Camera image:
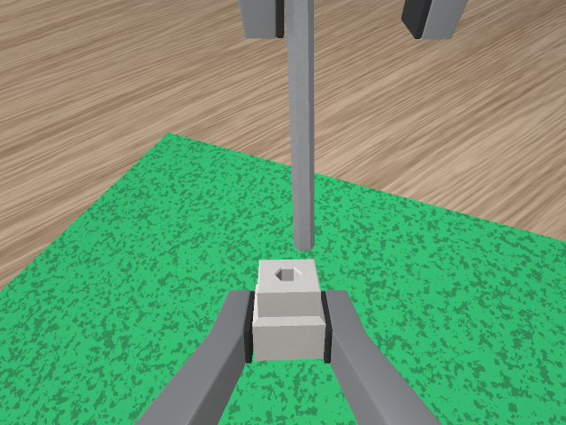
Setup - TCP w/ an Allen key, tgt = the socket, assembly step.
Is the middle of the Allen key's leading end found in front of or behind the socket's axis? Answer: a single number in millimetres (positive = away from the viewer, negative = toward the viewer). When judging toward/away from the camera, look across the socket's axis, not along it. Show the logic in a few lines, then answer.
Tip at (304,247), socket at (288,273)
Gap along the axis ≈ 3.0 mm
Pushed straight in, it lands at (304,255)
Its miss has a component of 18.1 px away from the viewer
Scale that way ≈ 1.94 px/mm
Offset = 18.1 / 1.94 = 9.3 mm
Answer: 9.3

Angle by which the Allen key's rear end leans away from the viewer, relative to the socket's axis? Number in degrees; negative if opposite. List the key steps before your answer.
If it were straight, the Allen key would be seen about 60° from end-on
It's seen about 60° from end-on
Its rear end leans 60 - 60 = 0°
Answer: 0

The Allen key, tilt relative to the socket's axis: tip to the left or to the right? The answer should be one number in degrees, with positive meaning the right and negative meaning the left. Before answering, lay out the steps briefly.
Tip at (304,247)
50 mm back along its center line: (300,57)
If it were straight, that would be at (309,57)
The difference has a component of 8.8 px to the left
At about 4.38 px/mm, that's 8.8 / 4.38 = 2.0 mm
Its rear end leans asin(2.0 / 50) = 2° that way, so its tip points to the right
Answer: 2

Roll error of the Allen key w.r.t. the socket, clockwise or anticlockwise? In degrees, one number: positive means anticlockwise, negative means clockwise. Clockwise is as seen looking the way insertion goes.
0

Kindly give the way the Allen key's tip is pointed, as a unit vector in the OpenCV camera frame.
[0.04, 0.90, 0.44]
